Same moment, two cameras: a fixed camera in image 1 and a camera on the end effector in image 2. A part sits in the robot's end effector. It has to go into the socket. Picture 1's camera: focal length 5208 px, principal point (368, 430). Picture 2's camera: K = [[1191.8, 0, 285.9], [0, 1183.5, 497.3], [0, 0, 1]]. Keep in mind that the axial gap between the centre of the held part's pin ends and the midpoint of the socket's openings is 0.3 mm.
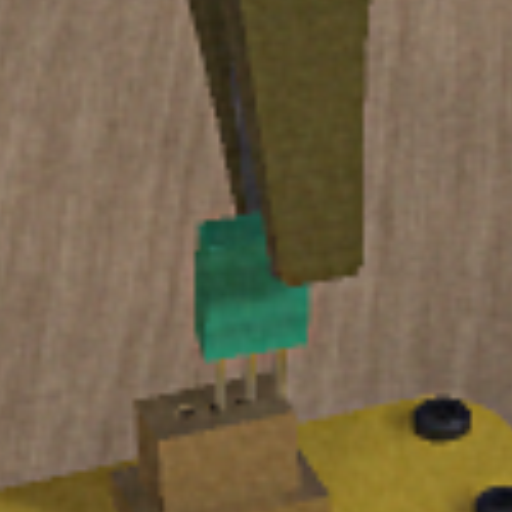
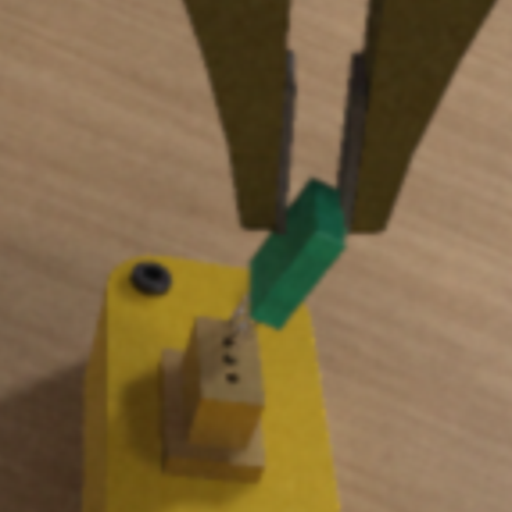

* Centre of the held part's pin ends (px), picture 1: (249, 397)
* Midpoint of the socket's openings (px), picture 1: (214, 406)
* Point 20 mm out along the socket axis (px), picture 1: (201, 195)
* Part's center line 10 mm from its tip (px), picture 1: (251, 311)
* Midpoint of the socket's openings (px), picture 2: (230, 359)
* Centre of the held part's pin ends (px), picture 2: (232, 337)
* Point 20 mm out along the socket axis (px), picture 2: (283, 213)
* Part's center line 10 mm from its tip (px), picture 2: (279, 275)
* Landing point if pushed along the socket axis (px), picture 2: (231, 339)
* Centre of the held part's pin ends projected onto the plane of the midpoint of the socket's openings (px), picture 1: (249, 400)
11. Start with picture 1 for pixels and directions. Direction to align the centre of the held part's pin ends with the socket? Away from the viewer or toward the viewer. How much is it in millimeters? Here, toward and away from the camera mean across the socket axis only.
0.5 mm toward
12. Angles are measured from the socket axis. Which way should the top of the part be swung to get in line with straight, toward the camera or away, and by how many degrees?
Away from the camera, 14°
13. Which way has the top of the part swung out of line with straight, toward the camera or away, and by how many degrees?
Toward the camera, 14°
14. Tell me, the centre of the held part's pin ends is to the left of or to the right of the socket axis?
Right
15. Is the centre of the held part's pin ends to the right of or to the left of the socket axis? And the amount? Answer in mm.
2.9 mm right
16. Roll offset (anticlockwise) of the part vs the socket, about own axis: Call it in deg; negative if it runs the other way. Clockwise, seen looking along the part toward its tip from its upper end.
-4
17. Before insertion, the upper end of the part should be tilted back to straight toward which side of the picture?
Left
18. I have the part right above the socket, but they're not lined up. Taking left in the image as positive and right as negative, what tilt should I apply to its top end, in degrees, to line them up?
3°
